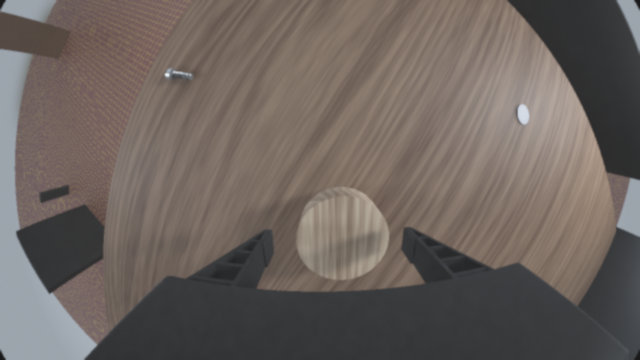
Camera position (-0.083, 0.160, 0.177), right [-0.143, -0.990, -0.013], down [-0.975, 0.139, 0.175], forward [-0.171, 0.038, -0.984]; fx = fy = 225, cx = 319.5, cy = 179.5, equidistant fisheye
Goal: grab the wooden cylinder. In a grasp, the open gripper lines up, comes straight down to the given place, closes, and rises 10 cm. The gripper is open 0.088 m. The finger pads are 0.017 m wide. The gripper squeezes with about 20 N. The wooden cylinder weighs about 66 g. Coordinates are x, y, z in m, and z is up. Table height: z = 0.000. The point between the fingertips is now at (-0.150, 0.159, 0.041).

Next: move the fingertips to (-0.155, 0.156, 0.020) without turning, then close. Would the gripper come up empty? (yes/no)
no

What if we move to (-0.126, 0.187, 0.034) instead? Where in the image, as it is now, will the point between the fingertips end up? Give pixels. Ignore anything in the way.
(291, 210)

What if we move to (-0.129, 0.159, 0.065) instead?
(337, 226)

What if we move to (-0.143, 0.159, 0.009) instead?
(335, 216)

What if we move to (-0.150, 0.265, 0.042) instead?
(198, 252)

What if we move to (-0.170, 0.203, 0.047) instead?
(279, 277)

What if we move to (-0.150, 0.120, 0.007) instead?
(382, 215)

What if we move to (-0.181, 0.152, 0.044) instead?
(353, 280)
